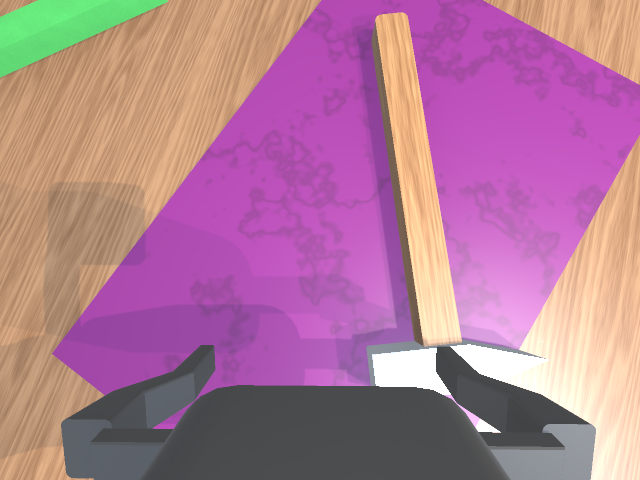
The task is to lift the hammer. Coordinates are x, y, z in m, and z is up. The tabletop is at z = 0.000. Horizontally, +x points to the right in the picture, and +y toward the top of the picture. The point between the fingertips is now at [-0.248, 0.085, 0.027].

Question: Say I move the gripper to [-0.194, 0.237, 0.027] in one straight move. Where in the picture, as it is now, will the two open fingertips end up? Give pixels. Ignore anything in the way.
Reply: [331, 60] and [523, 59]

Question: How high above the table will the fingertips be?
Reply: 0.027 m

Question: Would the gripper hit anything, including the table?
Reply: No.
